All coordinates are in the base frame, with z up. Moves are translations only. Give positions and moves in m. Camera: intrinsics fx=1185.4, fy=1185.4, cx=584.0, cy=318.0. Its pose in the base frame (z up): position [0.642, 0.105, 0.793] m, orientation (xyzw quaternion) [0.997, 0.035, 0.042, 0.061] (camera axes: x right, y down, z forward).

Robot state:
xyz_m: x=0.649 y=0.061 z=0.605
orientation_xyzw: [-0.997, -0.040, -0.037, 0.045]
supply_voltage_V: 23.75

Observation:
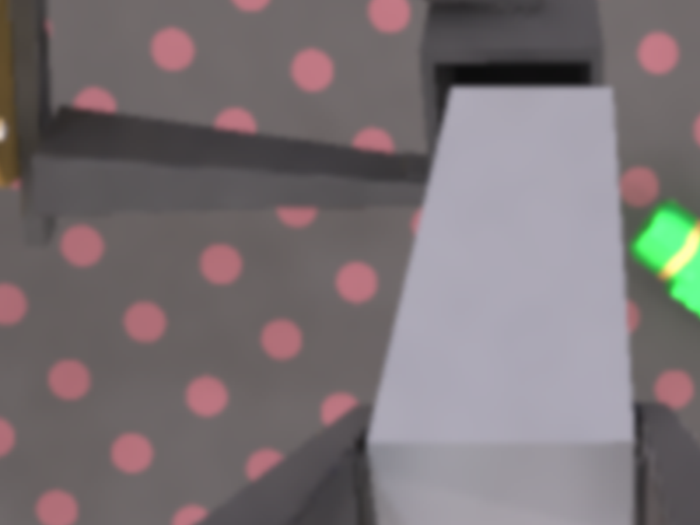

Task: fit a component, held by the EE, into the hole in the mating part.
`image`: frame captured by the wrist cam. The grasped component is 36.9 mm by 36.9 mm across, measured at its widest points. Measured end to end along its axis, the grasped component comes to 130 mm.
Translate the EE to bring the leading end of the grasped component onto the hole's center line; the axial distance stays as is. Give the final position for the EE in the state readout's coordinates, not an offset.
x=0.644 y=0.062 z=0.606

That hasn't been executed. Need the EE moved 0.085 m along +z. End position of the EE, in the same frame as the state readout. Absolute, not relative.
x=0.649 y=0.061 z=0.690

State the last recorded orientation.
[-0.997, -0.040, -0.037, 0.045]
